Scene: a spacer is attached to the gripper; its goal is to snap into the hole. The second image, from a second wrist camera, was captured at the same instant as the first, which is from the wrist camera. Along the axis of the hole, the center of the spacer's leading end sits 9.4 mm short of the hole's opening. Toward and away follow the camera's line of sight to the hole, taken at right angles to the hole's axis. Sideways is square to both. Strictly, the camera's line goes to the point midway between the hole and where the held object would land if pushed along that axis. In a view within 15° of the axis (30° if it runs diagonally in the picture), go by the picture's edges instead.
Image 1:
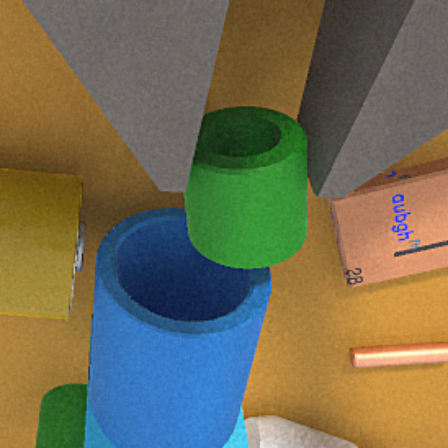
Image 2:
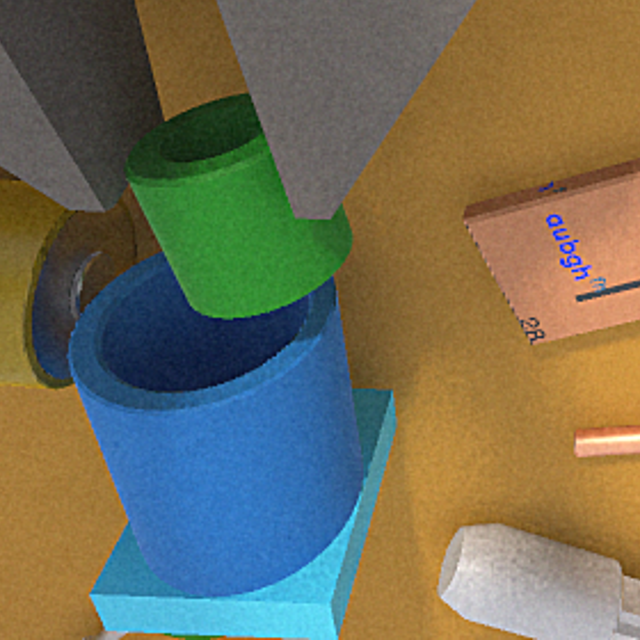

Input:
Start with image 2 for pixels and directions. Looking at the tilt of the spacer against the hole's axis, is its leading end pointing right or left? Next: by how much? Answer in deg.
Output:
9° right
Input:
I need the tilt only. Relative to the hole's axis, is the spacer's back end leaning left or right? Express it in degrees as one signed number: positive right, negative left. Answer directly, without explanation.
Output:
-9
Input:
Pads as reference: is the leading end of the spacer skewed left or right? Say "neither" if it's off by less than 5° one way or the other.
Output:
right
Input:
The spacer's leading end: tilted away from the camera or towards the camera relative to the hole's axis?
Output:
towards
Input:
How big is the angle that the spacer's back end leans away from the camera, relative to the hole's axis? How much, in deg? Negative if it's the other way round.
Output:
+8
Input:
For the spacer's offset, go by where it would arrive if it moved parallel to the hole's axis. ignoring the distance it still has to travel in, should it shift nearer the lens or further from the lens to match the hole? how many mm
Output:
further from the lens, 5.0 mm
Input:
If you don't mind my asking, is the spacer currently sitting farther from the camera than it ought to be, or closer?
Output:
closer
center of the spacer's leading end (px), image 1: x=246, y=227
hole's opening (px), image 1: x=183, y=263
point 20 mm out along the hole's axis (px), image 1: x=197, y=172
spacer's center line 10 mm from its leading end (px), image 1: x=243, y=178
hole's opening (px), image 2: x=208, y=311
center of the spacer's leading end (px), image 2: x=271, y=260
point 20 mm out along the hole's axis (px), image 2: x=175, y=183
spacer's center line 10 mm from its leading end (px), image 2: x=242, y=192
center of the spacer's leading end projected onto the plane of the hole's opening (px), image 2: x=283, y=317
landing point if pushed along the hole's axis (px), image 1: x=237, y=268
